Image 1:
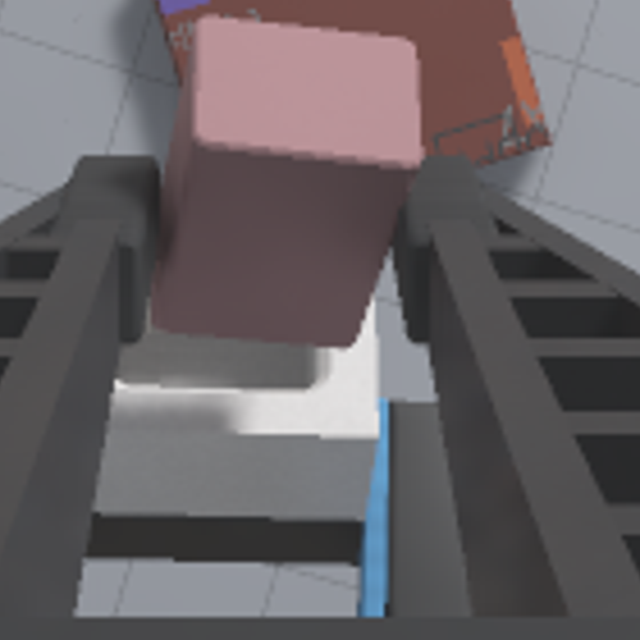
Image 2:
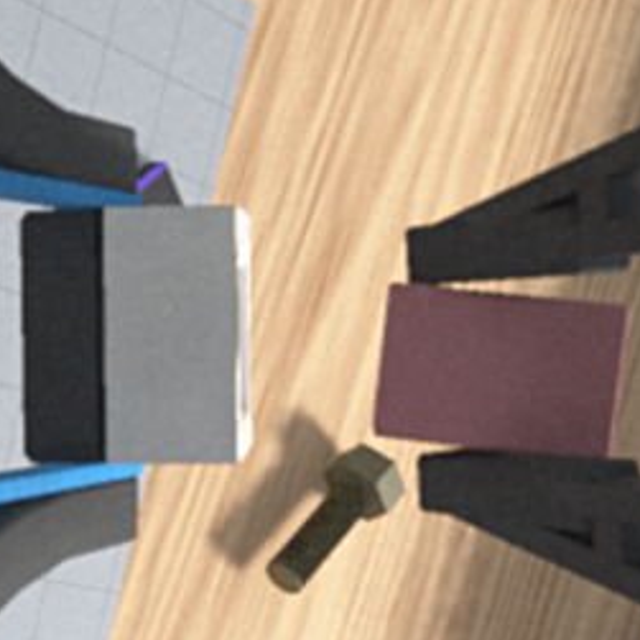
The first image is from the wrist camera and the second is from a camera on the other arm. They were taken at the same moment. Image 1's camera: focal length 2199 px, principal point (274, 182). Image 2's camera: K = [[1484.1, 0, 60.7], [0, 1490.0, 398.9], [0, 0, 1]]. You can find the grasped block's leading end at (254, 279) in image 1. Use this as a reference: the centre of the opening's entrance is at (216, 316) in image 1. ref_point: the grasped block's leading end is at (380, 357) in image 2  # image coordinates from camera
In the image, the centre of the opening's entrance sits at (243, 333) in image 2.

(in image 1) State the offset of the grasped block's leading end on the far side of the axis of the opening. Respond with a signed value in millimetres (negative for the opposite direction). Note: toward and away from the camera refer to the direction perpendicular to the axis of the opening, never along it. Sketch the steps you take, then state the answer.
Image 1: leading end at (254, 279), opening at (216, 316)
Image 2: leading end at (380, 357), opening at (243, 333)
Let g be the gap along the axis, d the offset away from image 1's camera, and s the offset to the right in image 1
s ≈ 2.9 mm
In image 1 it looks 3.1 mm out along the axis: 0.56 g + 0.83 d - 0.01 s = 3.1
In image 2 it looks 14.8 mm out along the axis: 1.0 g + 0.06 d = 14.8
Solving: g = 15.2 mm, d = -6.5 mm
Final answer: -6.5
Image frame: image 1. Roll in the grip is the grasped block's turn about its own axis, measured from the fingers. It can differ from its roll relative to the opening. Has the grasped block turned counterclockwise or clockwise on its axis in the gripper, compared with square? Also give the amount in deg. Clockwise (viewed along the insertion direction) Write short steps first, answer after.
Across its leading end, its midline runs from (151, 269) to (355, 289)
Square in the fingers, that would run from (151, 269) to (355, 289)
So it's rolled about 0°
Final answer: 0 deg
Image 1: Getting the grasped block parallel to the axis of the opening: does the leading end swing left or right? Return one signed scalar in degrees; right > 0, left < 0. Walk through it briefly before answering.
Leading end at (254, 279)
20 mm back along its center line: (297, 123)
If it were straight, that would be at (265, 121)
The difference has a component of 32.4 px right
At about 13.67 px/mm, that's 32.4 / 13.67 = 2.4 mm
Its tail end leans asin(2.4 / 20) = 7° that way, so its leading end points left
Final answer: +7
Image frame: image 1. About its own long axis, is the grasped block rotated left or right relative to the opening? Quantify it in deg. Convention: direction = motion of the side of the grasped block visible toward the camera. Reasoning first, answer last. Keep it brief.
Across its leading end, its midline runs from (151, 269) to (355, 289)
Matched to the opening, that would run from (151, 268) to (355, 289)
So it's rolled about 0°
Final answer: 0 deg
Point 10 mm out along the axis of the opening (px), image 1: (220, 249)
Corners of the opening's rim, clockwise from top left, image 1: (117, 249), (318, 255), (319, 385), (110, 379)
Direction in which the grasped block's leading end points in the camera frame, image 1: [-0.17, 0.60, 0.78]
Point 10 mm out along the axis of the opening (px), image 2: (332, 332)
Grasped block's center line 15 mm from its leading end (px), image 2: (522, 373)
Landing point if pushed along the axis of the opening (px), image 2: (240, 358)
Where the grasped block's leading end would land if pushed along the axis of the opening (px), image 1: (246, 382)
